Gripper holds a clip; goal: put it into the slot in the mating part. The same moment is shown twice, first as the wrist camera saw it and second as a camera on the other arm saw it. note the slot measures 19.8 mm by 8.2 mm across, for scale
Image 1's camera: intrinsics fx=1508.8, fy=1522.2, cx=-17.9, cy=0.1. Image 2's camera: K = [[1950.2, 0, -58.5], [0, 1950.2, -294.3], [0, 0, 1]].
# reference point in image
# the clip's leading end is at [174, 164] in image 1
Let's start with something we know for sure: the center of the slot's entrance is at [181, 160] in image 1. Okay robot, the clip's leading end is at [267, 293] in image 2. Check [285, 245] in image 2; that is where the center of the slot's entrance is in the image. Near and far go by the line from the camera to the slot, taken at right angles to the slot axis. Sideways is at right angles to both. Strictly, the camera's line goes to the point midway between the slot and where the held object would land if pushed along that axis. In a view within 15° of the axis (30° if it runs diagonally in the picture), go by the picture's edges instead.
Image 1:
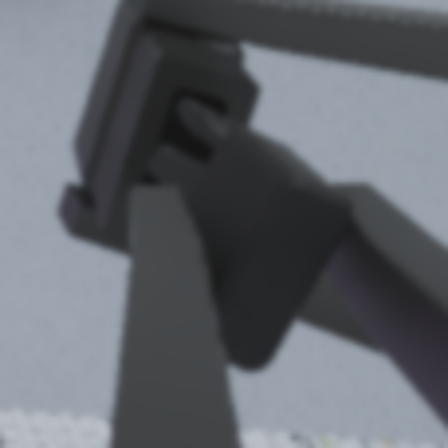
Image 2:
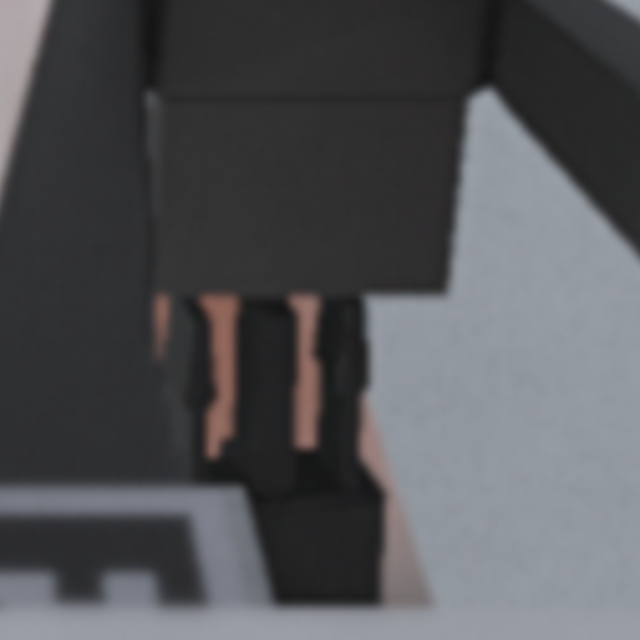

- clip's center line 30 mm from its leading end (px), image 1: [252, 250]
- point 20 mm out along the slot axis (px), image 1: [202, 205]
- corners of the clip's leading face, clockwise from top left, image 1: [182, 98], [227, 120], [167, 229], [122, 209]
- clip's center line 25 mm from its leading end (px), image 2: [260, 538]
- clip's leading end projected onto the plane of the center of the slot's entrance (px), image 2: [272, 231]
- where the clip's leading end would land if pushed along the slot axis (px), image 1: [168, 150]

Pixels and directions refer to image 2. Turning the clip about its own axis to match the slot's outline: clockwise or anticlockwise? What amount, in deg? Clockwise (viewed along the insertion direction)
anticlockwise, 11°

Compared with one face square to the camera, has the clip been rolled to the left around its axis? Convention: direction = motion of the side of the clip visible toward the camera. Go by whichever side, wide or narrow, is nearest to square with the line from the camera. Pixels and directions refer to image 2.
no

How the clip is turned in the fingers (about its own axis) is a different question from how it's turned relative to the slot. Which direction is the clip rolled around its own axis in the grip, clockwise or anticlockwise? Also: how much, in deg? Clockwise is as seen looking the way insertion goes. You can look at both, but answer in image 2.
clockwise, 29°

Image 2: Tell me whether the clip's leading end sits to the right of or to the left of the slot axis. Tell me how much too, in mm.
left, 1.2 mm

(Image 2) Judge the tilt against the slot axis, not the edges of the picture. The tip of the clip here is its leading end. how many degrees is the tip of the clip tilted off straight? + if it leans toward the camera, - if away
-10°

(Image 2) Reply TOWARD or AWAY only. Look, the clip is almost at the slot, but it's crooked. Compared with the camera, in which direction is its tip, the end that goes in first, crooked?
AWAY

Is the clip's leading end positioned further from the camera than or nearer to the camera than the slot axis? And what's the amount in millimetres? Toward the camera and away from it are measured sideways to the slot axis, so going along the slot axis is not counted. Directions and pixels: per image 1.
nearer, 2.0 mm
